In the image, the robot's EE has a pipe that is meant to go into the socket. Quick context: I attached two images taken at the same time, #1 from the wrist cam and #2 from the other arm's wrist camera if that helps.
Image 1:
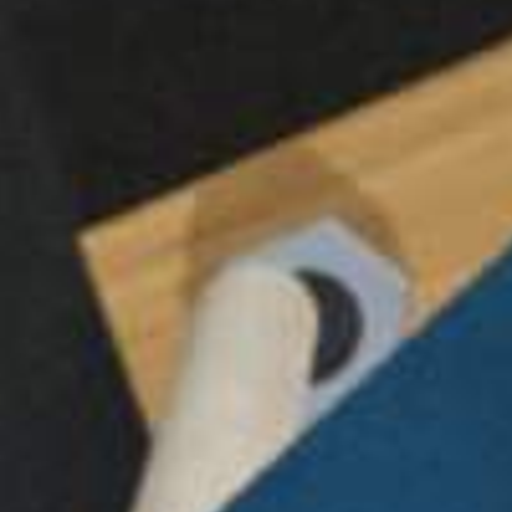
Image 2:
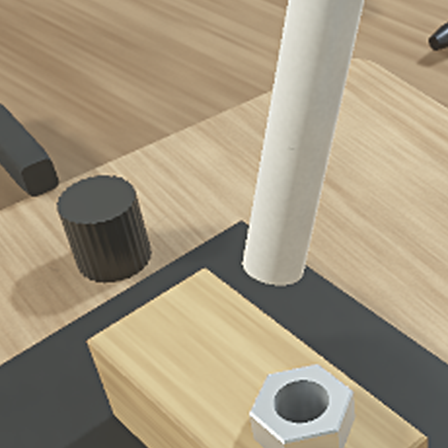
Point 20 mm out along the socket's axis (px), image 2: [290, 322]
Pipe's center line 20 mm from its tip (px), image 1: [229, 426]

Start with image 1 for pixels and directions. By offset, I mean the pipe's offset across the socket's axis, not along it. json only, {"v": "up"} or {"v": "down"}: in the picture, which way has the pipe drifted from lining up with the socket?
{"v": "up"}
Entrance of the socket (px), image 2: [301, 401]
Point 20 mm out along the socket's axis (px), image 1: [277, 339]

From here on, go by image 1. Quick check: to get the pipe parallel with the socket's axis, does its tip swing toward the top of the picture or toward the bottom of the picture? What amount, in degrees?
17° down

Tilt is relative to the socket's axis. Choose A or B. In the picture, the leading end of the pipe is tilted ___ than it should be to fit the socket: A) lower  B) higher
B
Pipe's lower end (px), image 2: [273, 267]

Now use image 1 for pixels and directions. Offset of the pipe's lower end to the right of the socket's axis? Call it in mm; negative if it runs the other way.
-0.3

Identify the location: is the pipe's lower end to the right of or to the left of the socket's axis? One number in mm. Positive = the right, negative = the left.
-0.3
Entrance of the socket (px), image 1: [304, 328]
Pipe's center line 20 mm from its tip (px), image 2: [297, 147]
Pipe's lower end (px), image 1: [254, 324]

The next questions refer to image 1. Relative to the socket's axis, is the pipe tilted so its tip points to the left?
Yes

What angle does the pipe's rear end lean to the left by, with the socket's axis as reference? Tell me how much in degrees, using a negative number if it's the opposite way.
-3
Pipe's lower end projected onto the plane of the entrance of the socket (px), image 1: [302, 310]
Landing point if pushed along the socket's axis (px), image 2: [293, 405]
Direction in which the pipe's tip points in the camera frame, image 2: [-0.22, 0.77, 0.60]
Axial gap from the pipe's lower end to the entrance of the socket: 32.7 mm

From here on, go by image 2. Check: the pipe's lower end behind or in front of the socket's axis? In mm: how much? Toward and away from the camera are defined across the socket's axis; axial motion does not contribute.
0.6 mm in front
